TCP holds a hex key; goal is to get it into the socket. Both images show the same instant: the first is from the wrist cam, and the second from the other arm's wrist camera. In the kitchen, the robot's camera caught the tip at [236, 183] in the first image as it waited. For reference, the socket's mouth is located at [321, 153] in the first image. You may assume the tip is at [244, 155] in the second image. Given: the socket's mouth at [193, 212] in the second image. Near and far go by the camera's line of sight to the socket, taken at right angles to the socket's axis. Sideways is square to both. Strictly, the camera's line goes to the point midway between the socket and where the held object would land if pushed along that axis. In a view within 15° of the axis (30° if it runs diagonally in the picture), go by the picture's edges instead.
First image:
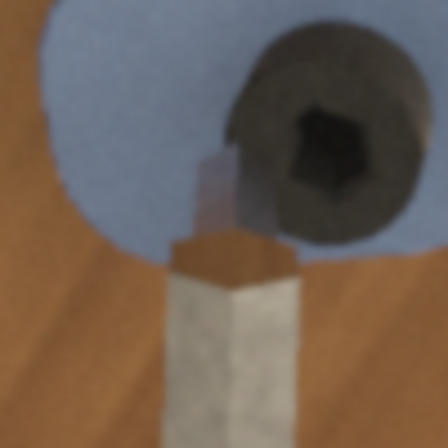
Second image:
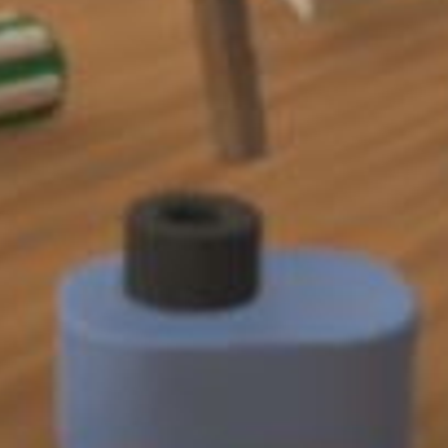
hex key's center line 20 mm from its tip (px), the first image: [233, 290]
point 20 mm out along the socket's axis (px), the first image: [281, 254]
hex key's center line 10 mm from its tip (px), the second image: [231, 76]
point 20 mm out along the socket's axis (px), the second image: [197, 52]
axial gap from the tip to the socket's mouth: 7.4 mm
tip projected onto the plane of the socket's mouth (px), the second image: [242, 214]
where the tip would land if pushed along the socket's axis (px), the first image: [252, 149]
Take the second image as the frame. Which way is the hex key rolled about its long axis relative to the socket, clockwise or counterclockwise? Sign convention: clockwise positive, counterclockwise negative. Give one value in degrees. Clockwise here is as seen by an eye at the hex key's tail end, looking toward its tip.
11
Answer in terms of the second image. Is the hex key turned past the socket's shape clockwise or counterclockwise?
clockwise
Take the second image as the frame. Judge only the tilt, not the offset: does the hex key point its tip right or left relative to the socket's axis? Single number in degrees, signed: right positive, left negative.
10
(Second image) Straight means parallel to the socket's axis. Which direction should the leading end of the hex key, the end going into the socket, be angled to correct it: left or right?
left
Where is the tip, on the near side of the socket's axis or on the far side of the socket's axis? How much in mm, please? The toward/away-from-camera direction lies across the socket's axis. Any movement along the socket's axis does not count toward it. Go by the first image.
2.3 mm to the far side
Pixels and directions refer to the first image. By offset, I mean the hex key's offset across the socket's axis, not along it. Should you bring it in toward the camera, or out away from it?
In toward the camera
